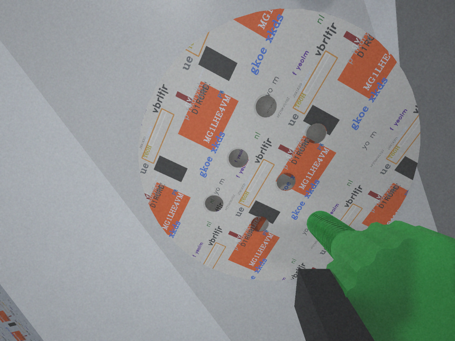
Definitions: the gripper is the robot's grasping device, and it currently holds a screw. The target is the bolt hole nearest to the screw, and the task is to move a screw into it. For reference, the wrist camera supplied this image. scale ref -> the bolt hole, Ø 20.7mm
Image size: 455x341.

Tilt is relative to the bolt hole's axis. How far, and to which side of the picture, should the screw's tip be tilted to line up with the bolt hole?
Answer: 6° to the left
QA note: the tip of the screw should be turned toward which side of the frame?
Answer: Left
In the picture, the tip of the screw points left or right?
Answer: right
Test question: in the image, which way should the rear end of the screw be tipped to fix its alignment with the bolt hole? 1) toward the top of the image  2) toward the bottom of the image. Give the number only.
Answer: 2
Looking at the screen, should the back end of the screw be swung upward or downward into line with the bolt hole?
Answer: downward
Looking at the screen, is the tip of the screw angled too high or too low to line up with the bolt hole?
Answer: Too low
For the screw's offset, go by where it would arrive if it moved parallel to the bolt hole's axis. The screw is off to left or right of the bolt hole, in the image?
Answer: Right
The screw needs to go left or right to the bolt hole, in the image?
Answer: Left
